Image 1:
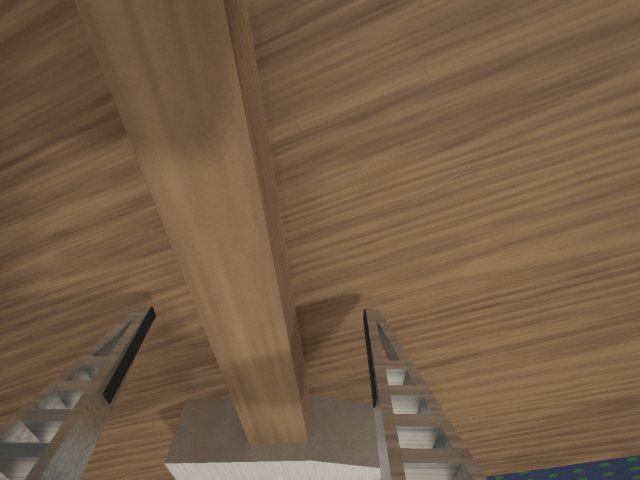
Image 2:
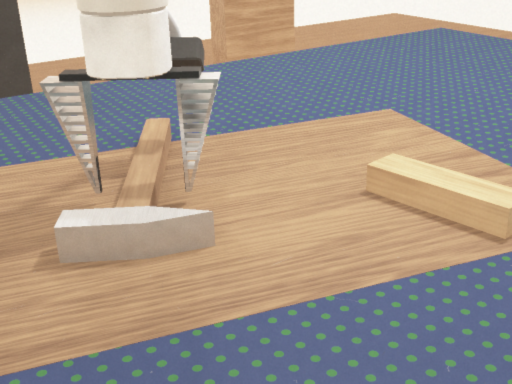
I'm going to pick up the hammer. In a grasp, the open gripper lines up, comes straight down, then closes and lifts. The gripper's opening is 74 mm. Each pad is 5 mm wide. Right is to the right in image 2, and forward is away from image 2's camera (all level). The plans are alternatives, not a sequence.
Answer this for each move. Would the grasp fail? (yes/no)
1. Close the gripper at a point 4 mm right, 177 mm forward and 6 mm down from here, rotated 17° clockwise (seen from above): yes
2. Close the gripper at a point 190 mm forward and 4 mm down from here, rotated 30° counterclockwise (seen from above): yes
